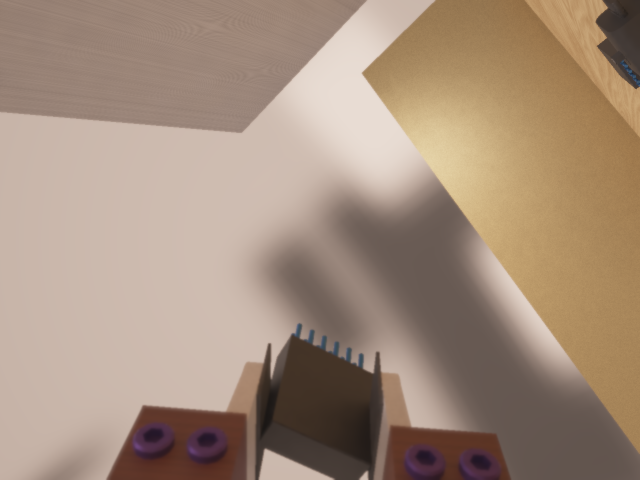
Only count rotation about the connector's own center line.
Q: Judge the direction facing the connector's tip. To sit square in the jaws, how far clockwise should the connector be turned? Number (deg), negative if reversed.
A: 25
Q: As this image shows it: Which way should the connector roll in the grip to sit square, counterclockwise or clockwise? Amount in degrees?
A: 25° counterclockwise
